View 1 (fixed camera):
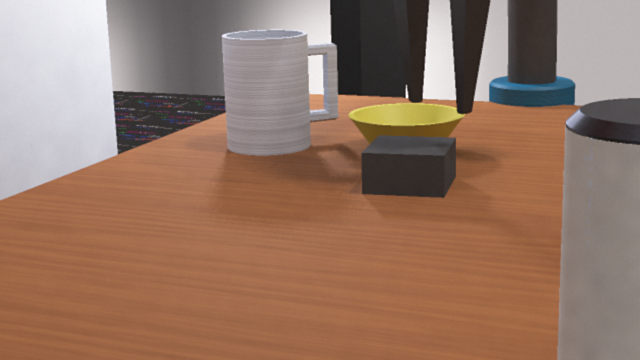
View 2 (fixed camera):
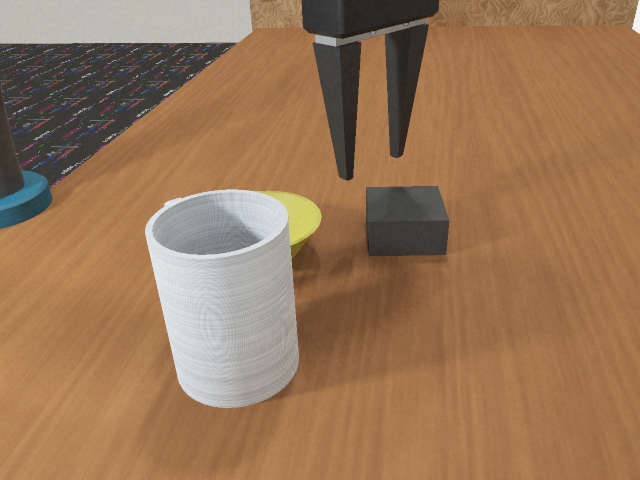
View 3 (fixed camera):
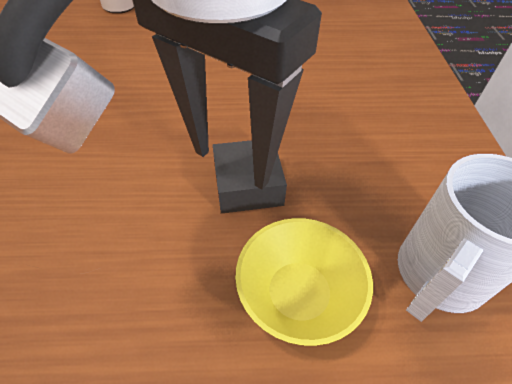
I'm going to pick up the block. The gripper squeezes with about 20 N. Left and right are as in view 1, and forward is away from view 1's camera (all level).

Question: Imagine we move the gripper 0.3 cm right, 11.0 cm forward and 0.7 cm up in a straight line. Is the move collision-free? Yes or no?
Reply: Yes
